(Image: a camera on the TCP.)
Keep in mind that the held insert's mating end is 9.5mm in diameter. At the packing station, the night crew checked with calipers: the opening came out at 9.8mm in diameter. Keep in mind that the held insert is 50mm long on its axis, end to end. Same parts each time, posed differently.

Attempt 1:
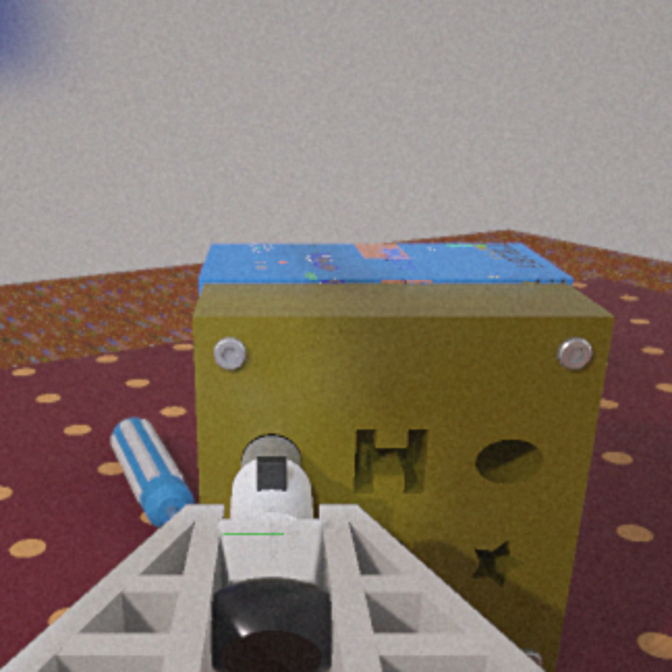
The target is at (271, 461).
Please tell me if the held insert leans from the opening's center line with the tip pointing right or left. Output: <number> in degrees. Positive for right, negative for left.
0

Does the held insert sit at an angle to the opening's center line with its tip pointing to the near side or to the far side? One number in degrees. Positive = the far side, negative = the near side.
0

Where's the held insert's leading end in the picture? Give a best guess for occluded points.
(271, 462)

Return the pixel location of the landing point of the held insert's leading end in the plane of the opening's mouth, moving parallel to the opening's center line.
(271, 461)

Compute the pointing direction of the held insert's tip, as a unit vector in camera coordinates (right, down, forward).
[0.00, -0.41, 0.91]

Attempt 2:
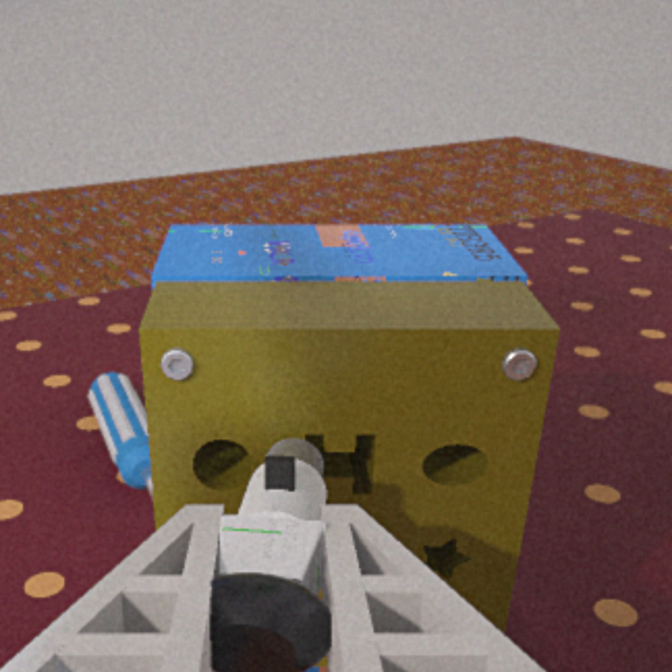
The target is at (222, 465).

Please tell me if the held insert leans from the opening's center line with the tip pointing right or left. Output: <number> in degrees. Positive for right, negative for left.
7

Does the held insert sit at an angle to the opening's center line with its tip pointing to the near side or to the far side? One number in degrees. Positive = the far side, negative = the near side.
7

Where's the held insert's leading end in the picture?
(294, 464)

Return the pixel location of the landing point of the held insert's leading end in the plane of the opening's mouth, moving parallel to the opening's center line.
(294, 457)

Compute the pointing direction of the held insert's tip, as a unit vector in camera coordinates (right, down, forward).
[0.13, -0.39, 0.91]

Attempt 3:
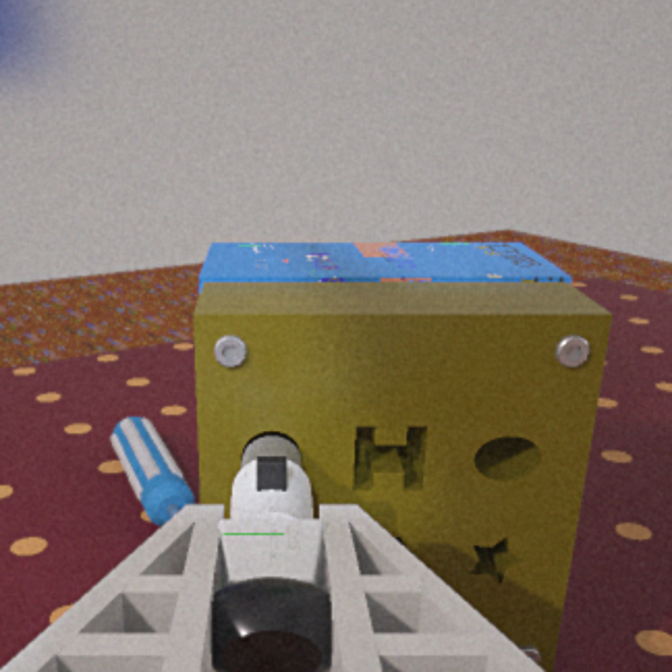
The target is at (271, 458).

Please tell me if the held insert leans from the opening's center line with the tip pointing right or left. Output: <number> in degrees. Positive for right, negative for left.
0

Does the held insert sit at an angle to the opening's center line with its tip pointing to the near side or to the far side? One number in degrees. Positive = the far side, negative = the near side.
0

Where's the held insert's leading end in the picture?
(271, 462)

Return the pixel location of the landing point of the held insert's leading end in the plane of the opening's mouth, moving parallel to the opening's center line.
(271, 459)

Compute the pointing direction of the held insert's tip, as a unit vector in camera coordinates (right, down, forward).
[0.00, -0.41, 0.91]

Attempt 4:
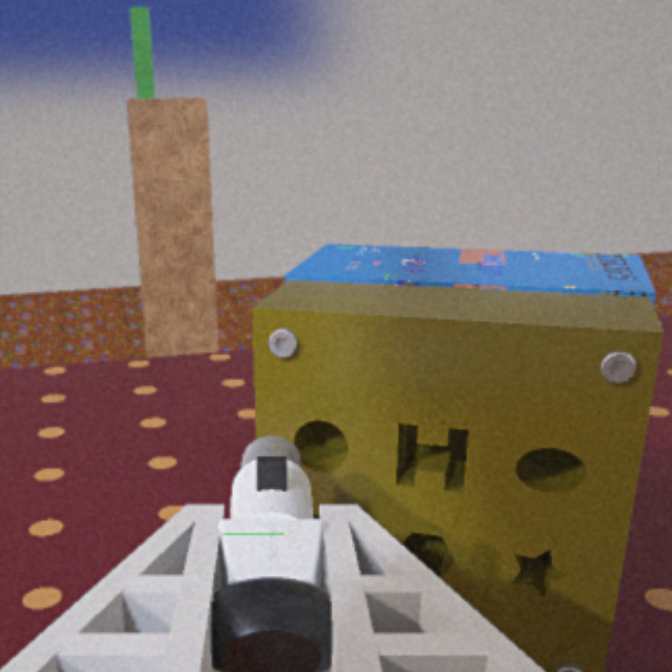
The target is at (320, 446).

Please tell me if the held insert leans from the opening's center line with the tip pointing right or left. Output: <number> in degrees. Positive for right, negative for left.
-17

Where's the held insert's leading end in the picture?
(271, 462)

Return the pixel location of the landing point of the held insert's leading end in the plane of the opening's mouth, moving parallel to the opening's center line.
(293, 431)

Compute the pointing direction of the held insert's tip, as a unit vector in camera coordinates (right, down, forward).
[0.00, -0.41, 0.91]

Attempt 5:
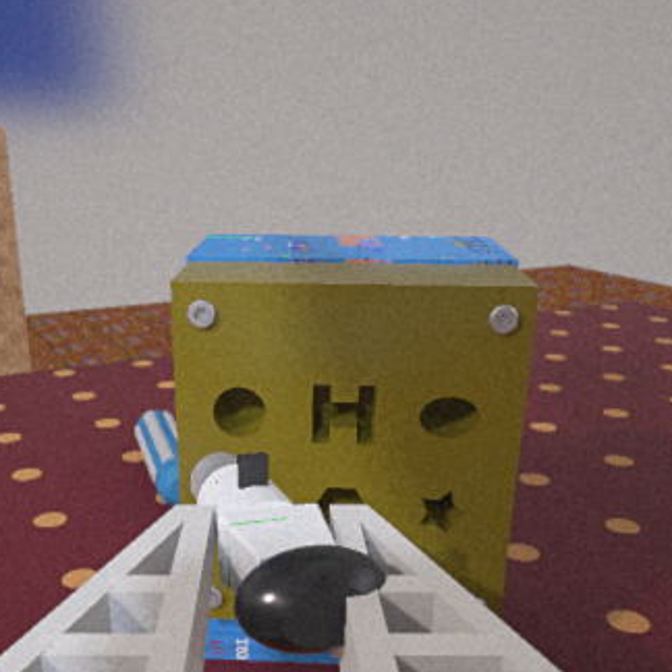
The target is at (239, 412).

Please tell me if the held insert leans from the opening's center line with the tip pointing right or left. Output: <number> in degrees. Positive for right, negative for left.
-18

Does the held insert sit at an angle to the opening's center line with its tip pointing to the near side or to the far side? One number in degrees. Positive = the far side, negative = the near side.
12

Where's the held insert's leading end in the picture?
(218, 480)

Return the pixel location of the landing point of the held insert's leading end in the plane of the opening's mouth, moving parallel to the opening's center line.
(234, 431)

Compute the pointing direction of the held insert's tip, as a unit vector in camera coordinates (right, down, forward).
[-0.29, -0.27, 0.92]

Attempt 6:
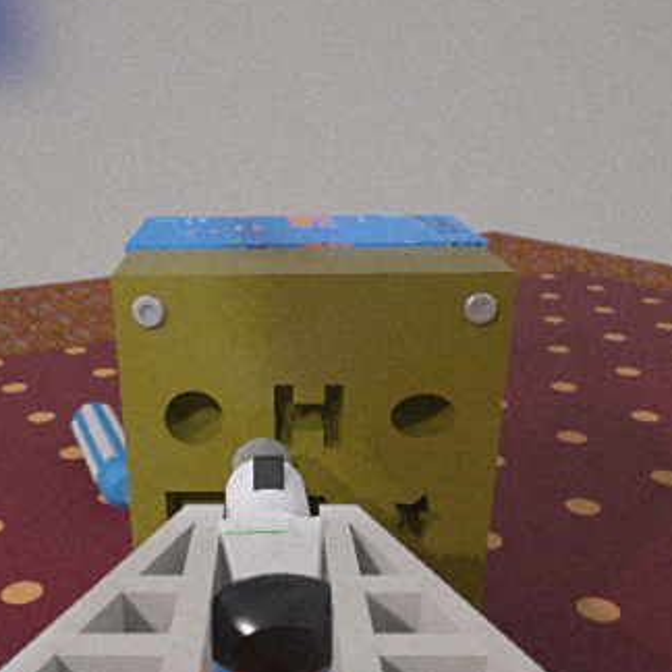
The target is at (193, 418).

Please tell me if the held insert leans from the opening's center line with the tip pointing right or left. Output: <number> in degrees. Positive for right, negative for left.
-2

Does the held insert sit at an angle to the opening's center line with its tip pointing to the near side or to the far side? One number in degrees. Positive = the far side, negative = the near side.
1

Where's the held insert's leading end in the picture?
(262, 464)

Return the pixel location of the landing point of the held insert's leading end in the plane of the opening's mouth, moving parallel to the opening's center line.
(262, 446)

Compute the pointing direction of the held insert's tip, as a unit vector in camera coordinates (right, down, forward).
[-0.05, -0.39, 0.92]

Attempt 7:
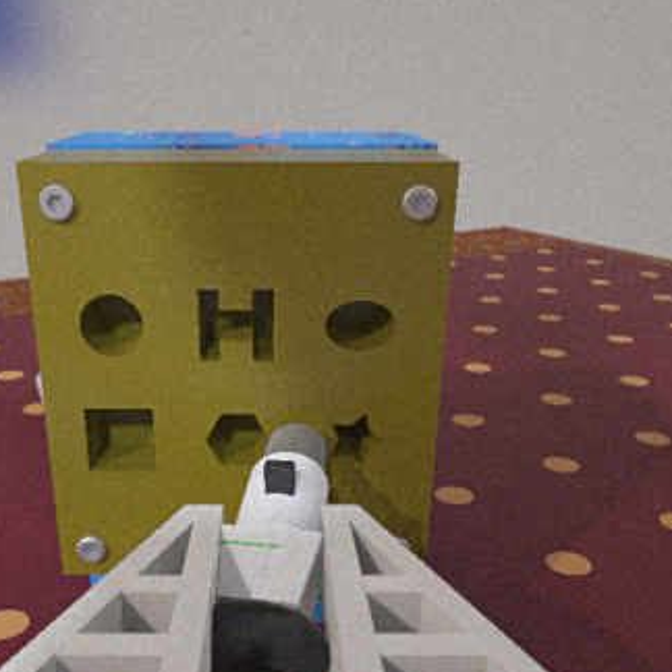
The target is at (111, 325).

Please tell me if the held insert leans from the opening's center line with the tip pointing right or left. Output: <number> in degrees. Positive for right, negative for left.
6

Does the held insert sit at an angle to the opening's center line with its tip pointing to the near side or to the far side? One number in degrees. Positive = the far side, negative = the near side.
-9

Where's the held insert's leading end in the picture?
(297, 448)

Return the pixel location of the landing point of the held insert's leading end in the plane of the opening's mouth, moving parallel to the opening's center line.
(296, 440)

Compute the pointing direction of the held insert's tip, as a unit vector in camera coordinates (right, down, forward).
[0.14, -0.52, 0.84]

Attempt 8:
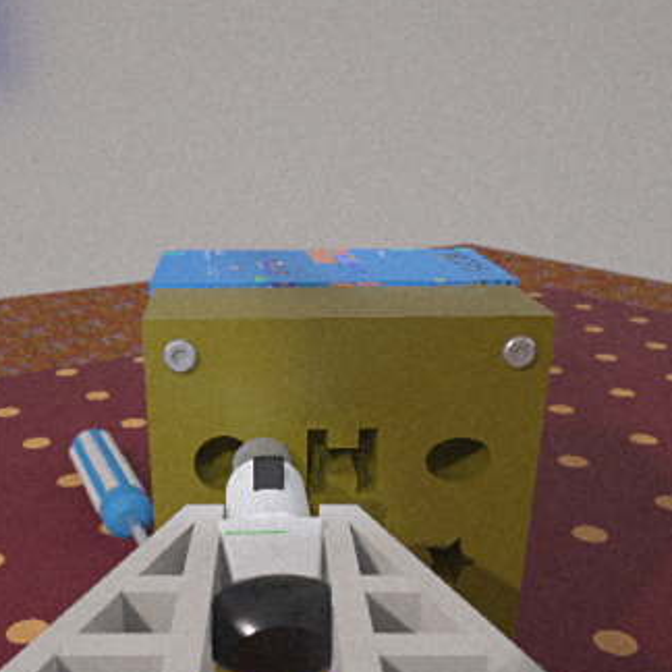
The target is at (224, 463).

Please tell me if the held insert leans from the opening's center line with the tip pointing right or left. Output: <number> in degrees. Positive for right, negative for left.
0

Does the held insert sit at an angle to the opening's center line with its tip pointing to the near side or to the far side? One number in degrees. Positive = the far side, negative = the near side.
0

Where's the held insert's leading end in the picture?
(262, 464)

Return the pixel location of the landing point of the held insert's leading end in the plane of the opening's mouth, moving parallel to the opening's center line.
(262, 462)

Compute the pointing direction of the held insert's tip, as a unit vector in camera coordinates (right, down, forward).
[-0.05, -0.39, 0.92]
